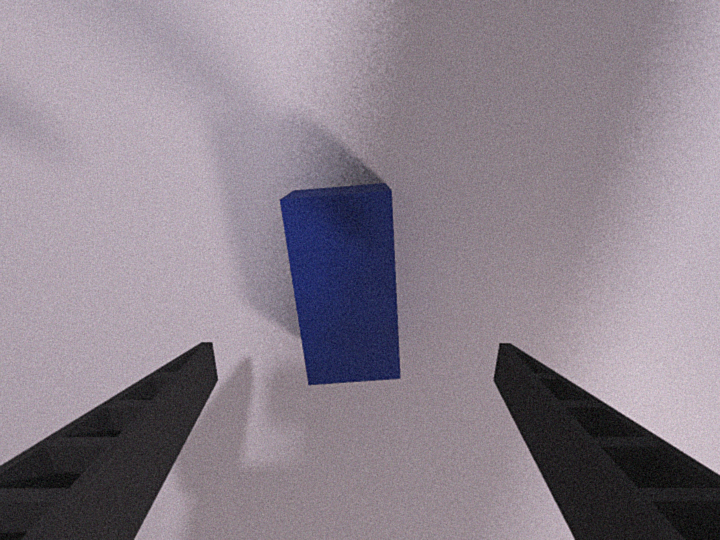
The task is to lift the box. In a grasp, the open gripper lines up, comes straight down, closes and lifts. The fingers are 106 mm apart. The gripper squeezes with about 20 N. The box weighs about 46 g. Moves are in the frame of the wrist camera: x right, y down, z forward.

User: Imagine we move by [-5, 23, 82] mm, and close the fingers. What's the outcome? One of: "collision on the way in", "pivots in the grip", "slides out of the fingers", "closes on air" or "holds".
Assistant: holds
